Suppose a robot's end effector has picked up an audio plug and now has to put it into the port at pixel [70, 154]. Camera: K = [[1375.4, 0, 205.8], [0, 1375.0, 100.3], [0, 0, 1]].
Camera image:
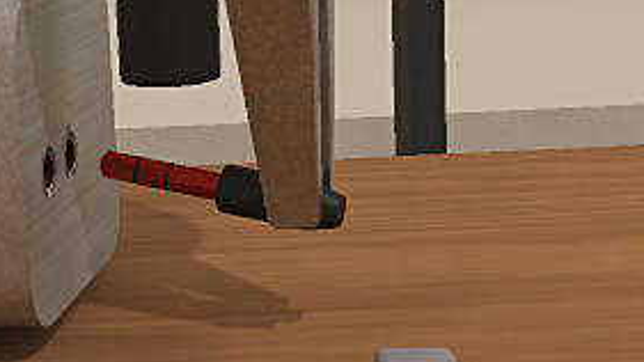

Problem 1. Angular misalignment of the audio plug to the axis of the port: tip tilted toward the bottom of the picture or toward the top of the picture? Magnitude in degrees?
11° up
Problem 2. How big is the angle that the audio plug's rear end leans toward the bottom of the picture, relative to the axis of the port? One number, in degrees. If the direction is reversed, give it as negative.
11
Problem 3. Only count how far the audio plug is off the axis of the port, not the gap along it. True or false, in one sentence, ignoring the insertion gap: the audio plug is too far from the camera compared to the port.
True, it is too far from the camera.
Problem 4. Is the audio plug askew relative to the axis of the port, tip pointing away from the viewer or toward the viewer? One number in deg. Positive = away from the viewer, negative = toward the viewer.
11
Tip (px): [104, 163]
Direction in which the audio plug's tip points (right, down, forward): [-0.92, -0.17, 0.37]
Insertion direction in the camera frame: [-0.98, 0.02, 0.19]
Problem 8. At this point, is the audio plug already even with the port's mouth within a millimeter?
No
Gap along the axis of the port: 6.0 mm
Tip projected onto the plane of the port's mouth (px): [78, 163]
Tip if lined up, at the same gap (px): [95, 154]
